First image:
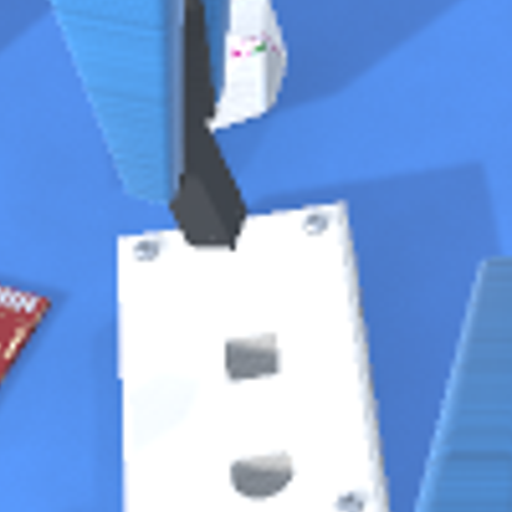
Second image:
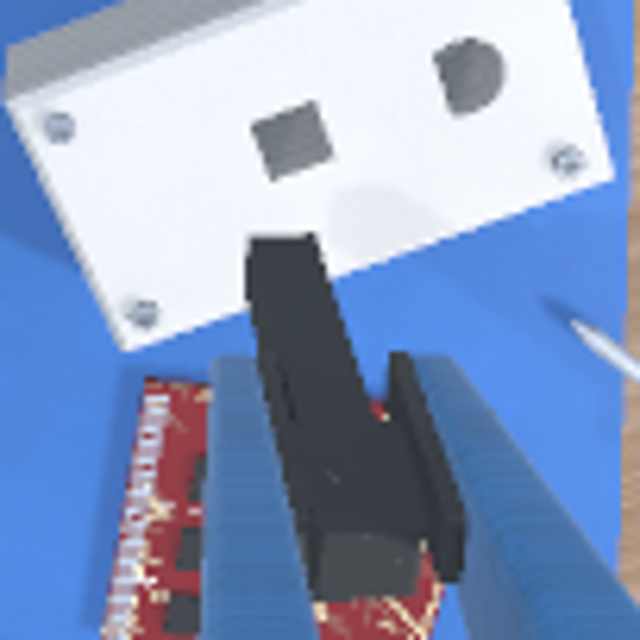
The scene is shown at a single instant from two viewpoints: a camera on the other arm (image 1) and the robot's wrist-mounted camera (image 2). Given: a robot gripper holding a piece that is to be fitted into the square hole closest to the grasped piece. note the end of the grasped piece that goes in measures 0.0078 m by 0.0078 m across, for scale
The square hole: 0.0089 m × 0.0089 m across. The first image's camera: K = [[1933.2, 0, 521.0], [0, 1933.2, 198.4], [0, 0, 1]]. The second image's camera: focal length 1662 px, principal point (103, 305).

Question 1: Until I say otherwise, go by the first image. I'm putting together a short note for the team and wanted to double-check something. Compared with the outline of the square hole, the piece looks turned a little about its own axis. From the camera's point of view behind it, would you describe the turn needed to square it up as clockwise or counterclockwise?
Counterclockwise

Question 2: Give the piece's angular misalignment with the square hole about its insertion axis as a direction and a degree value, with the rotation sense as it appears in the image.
clockwise 21.8 deg

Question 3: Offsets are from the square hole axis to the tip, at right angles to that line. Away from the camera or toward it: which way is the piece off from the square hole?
away

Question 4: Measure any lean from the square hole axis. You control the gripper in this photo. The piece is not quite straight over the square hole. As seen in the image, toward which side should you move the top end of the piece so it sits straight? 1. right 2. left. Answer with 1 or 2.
1
